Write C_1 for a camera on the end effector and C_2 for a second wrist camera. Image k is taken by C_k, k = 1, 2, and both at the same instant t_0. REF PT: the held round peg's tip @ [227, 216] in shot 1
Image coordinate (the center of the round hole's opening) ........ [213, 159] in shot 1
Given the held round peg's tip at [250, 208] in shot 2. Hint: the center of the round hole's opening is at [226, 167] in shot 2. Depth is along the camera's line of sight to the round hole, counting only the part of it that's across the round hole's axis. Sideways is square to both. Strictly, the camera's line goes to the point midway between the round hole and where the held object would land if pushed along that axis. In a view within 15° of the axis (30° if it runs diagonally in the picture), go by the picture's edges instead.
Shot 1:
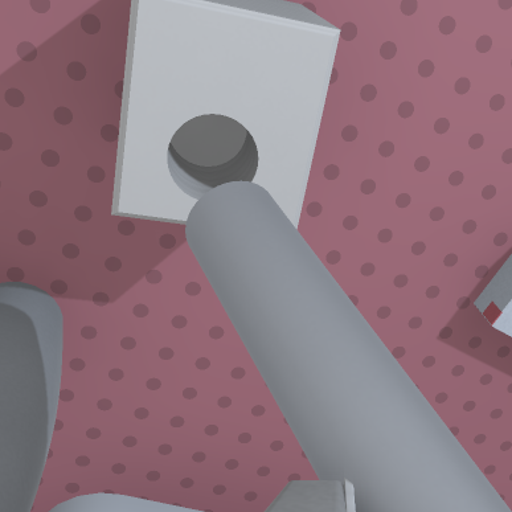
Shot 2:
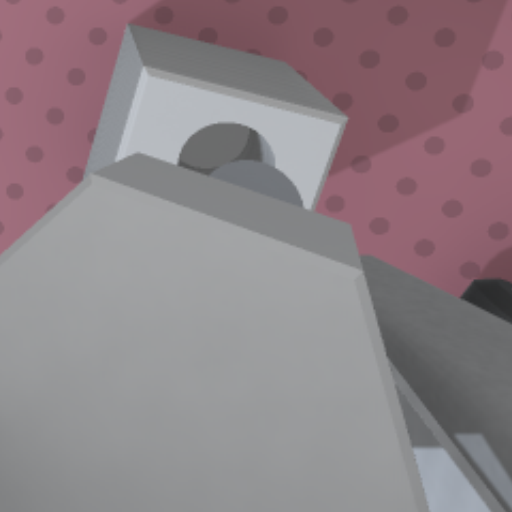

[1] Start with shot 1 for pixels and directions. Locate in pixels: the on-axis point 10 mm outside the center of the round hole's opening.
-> [216, 177]

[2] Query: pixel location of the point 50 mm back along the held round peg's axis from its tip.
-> [394, 471]

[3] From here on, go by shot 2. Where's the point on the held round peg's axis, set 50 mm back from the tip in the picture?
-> [213, 289]

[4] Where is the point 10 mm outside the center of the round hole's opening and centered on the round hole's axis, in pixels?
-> [237, 188]

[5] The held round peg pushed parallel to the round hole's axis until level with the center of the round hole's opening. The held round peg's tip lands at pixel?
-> [222, 156]

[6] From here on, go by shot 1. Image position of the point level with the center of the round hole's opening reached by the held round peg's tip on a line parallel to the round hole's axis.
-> [218, 169]

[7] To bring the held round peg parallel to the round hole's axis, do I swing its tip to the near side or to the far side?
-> Far side

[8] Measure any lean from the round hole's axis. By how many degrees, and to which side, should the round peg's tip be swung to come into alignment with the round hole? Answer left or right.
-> 13.9 degrees, right

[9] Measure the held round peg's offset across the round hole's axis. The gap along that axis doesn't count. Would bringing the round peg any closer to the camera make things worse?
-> No

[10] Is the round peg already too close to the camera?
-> No

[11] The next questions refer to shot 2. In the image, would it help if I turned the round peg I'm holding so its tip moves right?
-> No

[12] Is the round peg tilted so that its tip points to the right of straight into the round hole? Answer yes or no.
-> yes
